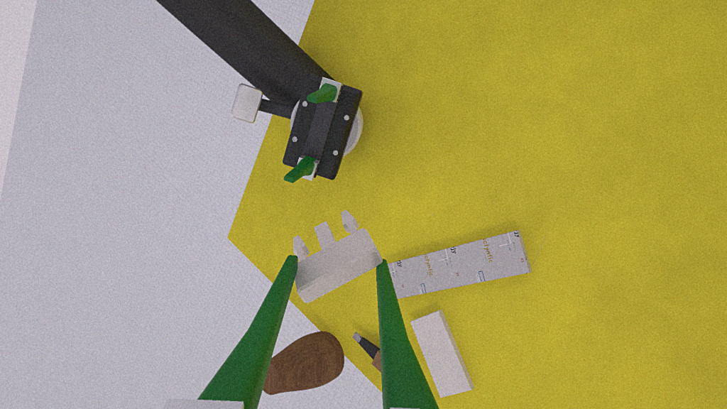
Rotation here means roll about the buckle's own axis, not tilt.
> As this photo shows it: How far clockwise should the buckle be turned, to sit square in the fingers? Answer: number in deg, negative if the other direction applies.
27
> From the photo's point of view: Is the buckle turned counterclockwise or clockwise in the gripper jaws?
Counterclockwise
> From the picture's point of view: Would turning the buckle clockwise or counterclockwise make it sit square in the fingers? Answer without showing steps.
Clockwise
